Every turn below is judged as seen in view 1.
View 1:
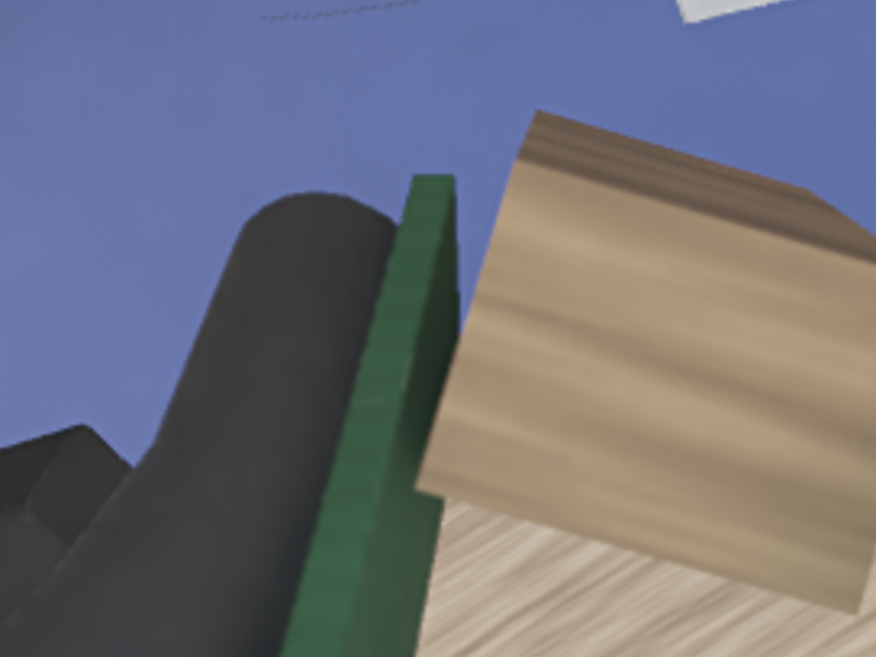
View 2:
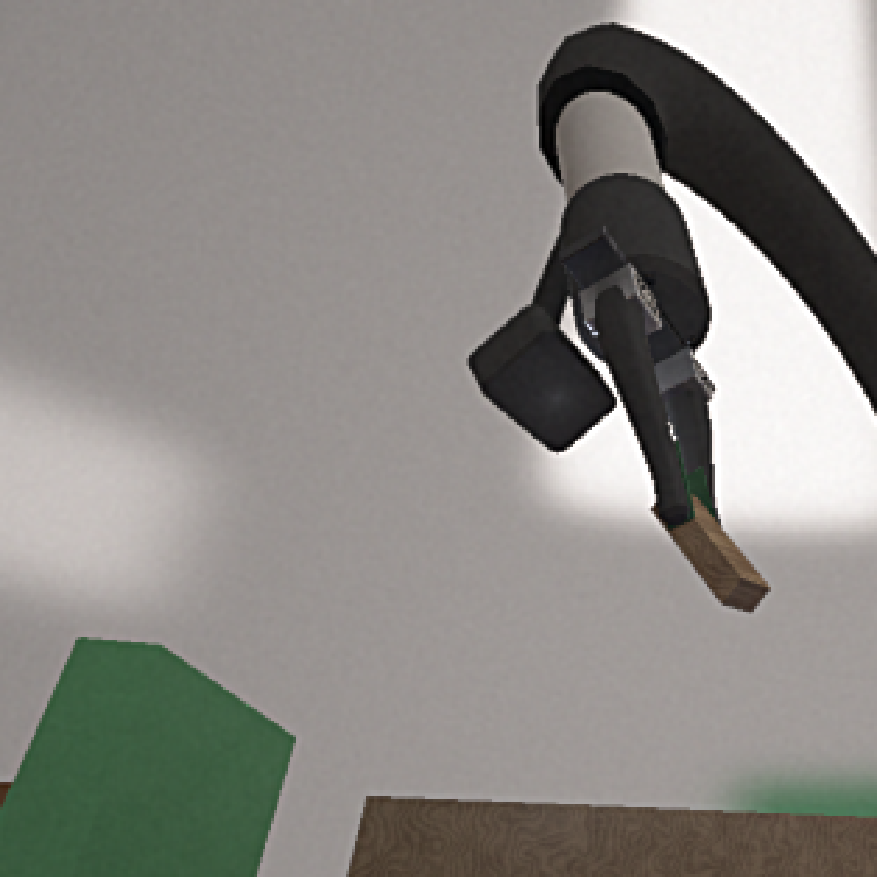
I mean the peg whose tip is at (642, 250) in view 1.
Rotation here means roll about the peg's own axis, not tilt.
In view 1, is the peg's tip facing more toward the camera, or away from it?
away
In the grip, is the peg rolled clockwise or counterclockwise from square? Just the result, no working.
clockwise
